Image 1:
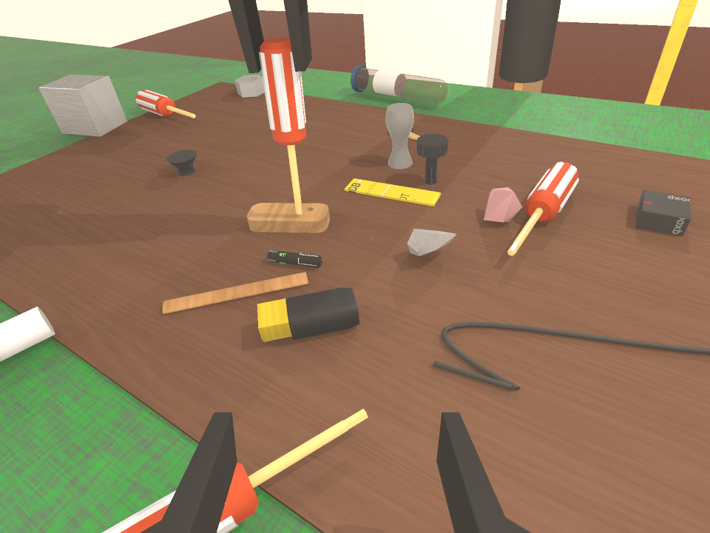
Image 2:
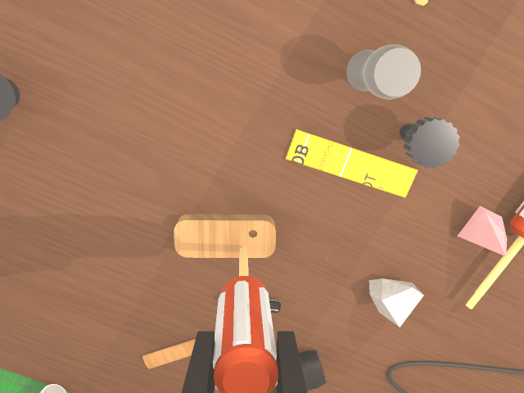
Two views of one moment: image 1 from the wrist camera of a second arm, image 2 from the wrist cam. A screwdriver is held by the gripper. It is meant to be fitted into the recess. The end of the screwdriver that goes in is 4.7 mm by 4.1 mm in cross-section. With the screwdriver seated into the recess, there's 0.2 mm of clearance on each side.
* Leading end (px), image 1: [299, 213]
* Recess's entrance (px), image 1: [310, 209]
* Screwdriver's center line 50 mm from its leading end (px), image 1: [290, 145]
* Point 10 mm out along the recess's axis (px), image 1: [308, 197]
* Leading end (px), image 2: [243, 250]
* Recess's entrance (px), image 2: [252, 233]
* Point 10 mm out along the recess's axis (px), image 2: [252, 241]
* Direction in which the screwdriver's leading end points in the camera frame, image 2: [-0.05, -0.25, 0.97]
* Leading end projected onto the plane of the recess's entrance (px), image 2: [243, 248]
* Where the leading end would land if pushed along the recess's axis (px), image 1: [299, 216]
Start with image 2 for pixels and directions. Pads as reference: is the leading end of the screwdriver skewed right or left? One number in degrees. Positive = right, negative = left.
-2
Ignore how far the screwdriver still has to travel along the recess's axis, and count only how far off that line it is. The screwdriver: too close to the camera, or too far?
Too far
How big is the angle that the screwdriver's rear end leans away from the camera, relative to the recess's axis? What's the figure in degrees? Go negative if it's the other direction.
-4
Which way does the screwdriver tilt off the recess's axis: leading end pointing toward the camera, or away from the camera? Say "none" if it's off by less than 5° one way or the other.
none
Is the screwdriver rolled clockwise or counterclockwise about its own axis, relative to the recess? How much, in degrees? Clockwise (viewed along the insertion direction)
Can't tell exactly from this view: somewhere between 25° clockwise and 6° counterclockwise. I'd look again from closer, or from another side.
